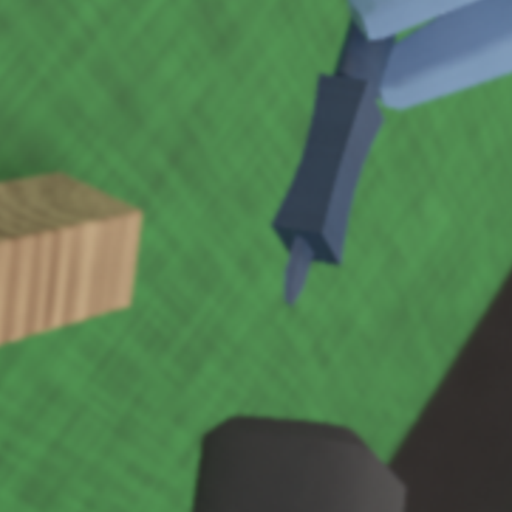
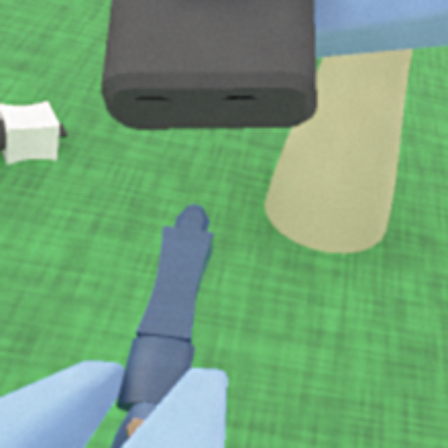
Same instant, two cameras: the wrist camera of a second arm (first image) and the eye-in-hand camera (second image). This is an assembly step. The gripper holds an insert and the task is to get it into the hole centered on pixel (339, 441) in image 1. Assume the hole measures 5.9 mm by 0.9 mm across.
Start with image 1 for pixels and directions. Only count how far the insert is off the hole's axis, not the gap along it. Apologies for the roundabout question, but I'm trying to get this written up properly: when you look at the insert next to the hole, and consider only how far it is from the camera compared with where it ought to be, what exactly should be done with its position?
Move it closer to the camera
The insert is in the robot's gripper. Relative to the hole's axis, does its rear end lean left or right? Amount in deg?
right, 8 degrees
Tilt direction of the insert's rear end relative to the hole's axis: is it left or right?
right
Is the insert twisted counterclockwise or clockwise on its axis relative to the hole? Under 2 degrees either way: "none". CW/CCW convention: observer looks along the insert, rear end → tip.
clockwise
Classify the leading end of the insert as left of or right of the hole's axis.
left
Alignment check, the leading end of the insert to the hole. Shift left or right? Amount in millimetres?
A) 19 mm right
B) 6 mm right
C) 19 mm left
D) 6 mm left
B
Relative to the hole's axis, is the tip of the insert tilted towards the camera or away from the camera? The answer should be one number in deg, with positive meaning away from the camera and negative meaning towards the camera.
-5
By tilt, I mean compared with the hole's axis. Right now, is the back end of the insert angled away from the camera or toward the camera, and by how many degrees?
Away from the camera, 5 degrees
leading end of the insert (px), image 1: (288, 303)
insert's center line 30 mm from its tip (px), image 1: (363, 59)
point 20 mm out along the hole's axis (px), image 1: (364, 243)
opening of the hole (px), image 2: (240, 97)
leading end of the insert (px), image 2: (195, 205)
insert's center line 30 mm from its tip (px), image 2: (156, 375)
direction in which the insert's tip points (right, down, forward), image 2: [0.02, -0.78, 0.63]
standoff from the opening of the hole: 15 mm
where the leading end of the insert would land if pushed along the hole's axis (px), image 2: (199, 128)
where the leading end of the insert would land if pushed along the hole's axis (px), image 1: (269, 447)
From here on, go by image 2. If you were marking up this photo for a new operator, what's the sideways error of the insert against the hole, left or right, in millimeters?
Left, 6 mm
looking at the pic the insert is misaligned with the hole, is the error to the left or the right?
to the left
